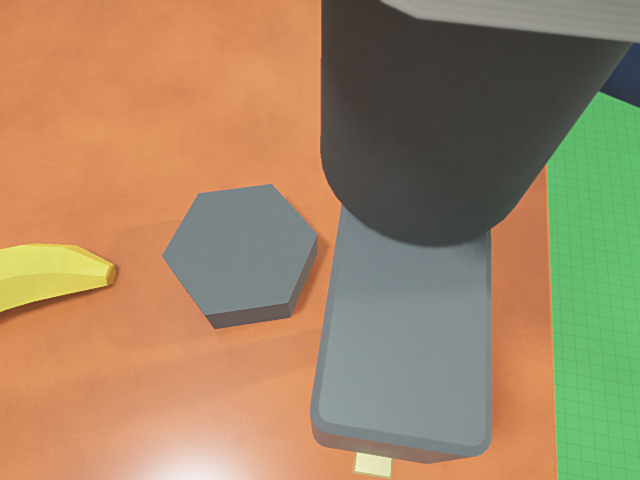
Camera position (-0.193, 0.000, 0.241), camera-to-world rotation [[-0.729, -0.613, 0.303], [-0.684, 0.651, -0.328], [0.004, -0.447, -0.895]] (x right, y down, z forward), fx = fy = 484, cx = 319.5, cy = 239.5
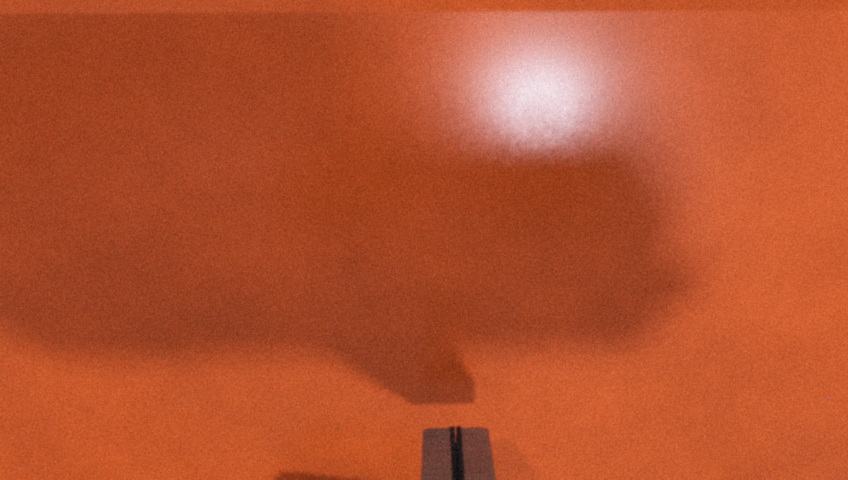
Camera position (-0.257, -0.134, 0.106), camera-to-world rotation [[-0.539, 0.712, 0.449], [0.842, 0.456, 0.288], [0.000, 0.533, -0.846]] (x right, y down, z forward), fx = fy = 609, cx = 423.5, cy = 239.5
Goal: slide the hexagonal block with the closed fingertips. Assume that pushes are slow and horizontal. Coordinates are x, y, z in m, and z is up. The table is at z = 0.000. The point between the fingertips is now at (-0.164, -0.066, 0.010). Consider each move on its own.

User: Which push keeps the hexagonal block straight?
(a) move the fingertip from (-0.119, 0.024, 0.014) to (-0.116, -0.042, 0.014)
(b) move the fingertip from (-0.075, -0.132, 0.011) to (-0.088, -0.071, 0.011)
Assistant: (b)

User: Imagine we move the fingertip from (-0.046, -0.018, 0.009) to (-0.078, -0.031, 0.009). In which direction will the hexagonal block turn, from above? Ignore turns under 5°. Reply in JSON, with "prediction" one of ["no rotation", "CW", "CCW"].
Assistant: {"prediction": "CCW"}

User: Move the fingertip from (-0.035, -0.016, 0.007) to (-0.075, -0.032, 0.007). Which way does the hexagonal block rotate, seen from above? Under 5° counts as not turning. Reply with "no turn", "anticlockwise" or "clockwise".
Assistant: anticlockwise

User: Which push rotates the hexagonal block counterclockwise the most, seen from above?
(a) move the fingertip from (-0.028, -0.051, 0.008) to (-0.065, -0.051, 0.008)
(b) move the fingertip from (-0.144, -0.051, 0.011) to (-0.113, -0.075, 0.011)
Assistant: (b)

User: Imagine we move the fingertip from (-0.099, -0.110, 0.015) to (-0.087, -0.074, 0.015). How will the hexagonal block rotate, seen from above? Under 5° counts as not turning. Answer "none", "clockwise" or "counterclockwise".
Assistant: counterclockwise

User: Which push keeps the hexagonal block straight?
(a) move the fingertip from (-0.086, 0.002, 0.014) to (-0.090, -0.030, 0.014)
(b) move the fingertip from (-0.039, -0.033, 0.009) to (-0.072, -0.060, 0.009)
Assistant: (a)
